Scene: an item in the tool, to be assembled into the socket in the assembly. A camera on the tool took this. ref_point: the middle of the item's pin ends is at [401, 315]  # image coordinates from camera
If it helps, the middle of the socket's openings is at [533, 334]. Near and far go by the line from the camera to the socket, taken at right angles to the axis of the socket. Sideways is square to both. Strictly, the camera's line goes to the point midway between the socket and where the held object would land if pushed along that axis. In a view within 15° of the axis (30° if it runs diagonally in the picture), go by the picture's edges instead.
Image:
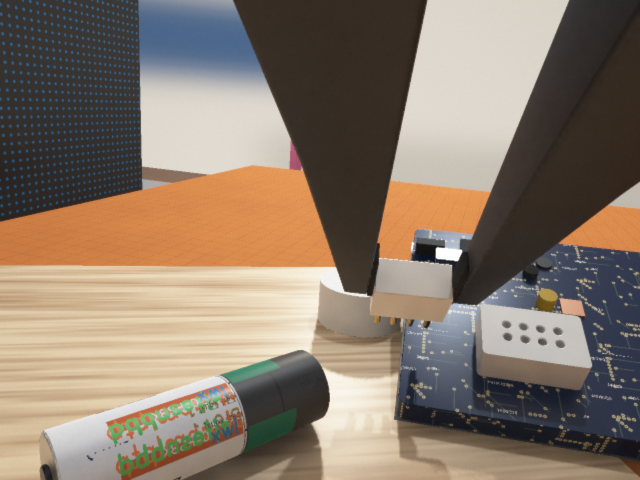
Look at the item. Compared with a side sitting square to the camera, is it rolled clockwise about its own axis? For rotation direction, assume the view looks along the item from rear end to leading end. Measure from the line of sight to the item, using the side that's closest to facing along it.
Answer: No

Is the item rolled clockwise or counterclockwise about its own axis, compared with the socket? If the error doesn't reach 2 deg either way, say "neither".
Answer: Counterclockwise

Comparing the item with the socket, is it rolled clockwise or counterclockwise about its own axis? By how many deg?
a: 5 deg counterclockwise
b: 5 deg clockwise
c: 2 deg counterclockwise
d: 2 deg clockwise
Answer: a

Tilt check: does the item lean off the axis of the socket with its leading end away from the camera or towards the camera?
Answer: Away

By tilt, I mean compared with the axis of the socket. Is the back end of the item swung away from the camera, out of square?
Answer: No
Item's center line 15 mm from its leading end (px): [408, 294]
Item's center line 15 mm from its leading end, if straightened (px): [405, 281]
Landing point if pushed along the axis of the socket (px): [401, 319]
